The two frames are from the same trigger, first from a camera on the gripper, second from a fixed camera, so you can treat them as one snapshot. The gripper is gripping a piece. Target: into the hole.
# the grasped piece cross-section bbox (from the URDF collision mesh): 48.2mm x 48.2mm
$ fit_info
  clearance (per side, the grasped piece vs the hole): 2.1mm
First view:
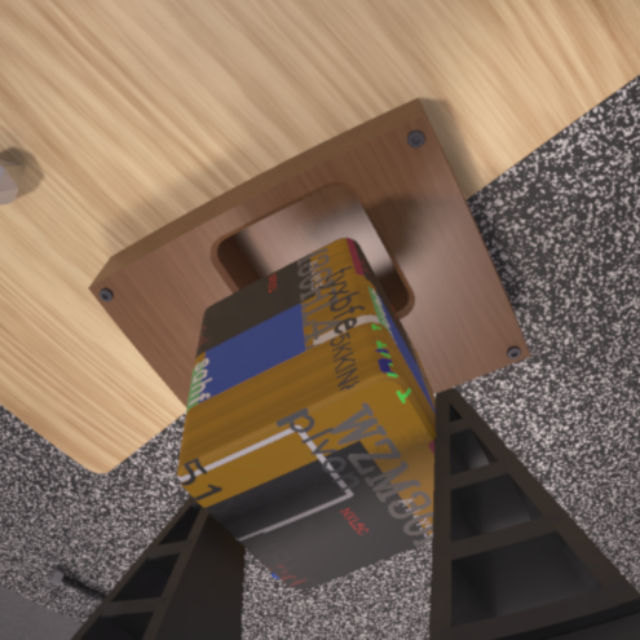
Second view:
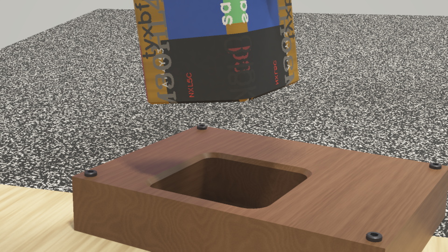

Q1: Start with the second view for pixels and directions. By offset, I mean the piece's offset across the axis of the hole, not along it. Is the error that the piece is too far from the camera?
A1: Yes
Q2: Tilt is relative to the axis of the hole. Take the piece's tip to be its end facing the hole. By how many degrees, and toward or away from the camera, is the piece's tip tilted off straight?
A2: 4 degrees, toward the camera.
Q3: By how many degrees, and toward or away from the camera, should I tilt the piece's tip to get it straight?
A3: 4 degrees, away from the camera.
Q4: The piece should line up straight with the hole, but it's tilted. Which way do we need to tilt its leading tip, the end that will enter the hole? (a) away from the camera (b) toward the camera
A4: a
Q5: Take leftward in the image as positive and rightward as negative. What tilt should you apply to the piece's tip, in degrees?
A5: 8°
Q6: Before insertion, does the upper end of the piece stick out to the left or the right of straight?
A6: left
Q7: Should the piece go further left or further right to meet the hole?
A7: right
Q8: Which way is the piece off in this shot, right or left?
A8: It's off to the left.
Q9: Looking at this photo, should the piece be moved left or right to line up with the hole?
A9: It should be moved right.
